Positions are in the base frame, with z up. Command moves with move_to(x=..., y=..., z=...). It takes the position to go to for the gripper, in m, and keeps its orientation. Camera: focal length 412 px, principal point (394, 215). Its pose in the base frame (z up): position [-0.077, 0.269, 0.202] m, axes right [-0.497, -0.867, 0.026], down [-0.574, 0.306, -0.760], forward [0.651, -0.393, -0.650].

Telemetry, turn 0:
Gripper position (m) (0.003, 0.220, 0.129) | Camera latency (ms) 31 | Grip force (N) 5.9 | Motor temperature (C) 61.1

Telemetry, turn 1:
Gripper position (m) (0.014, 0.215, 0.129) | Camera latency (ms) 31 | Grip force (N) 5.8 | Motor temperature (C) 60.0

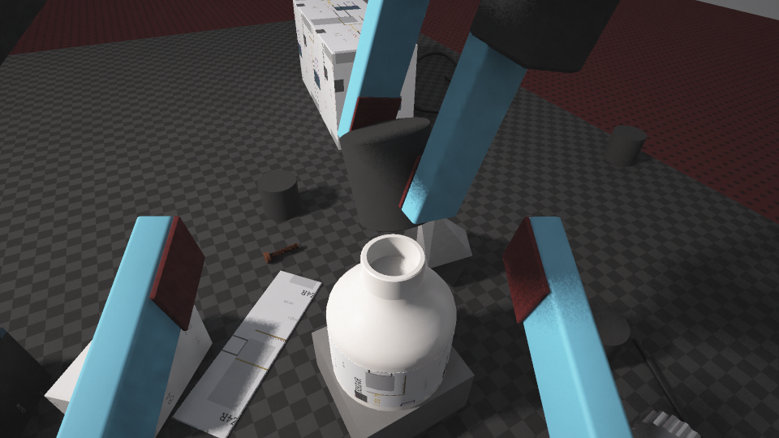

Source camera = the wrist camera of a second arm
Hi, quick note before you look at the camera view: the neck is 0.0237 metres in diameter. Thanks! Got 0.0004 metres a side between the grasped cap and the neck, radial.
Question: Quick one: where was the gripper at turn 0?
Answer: (0.003, 0.220, 0.129)
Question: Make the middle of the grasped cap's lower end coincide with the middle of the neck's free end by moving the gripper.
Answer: move_to(x=0.017, y=0.215, z=0.106)
